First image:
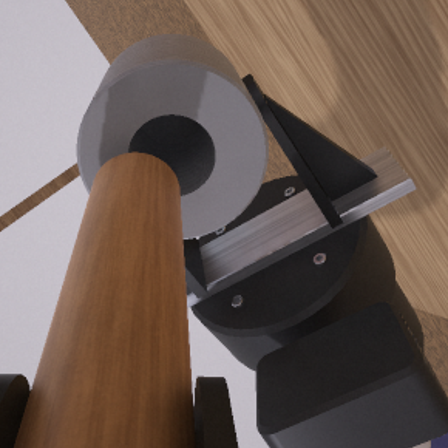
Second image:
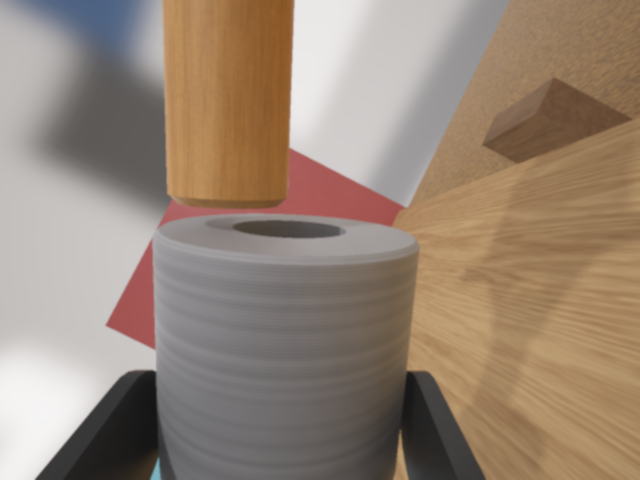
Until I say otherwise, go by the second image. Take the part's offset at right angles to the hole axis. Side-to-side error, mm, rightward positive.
-12.4 mm

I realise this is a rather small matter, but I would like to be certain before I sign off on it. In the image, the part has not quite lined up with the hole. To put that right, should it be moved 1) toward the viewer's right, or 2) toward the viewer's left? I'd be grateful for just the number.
1

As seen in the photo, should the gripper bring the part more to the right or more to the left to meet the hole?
It should bring it more to the right.
